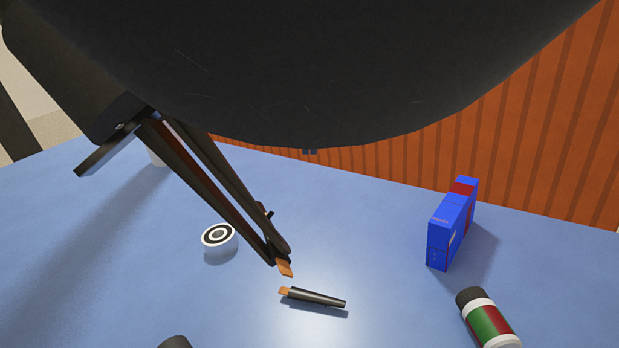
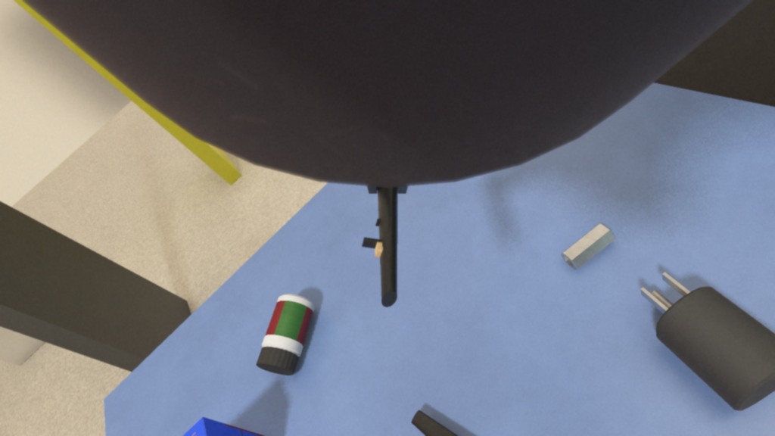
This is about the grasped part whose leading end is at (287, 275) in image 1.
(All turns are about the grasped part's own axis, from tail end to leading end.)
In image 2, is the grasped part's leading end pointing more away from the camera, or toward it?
Away
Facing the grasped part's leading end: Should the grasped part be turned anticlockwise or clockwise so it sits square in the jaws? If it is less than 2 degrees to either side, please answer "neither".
Clockwise
